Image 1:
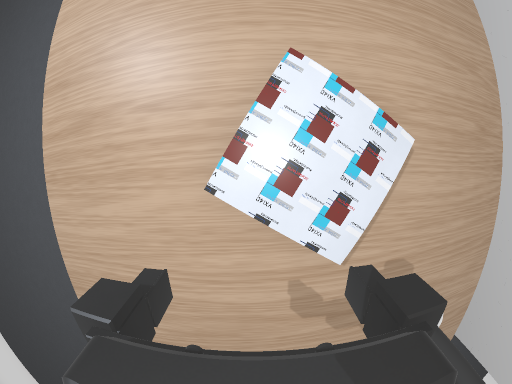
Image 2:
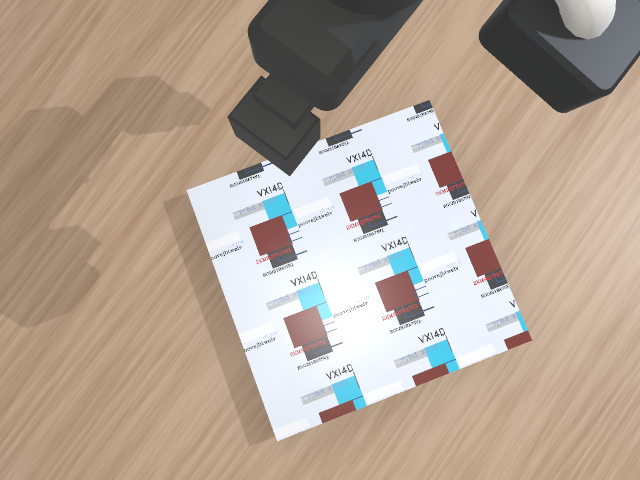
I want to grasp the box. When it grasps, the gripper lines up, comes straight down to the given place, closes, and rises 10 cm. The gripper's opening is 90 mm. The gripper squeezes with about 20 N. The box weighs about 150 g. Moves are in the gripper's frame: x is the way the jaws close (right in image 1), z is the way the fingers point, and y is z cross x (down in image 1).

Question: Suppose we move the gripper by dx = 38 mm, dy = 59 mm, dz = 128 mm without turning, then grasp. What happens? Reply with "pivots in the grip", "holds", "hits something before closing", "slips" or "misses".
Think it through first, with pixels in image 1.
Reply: Open fingertips: [251, 264] and [330, 261]
Their height above the table: 12 mm
Way in: a finger hits the box at [334, 261].
Answer: hits something before closing

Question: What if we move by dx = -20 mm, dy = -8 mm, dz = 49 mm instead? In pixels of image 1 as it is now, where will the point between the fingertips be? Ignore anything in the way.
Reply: [228, 235]

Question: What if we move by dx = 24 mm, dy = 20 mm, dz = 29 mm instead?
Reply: [296, 284]
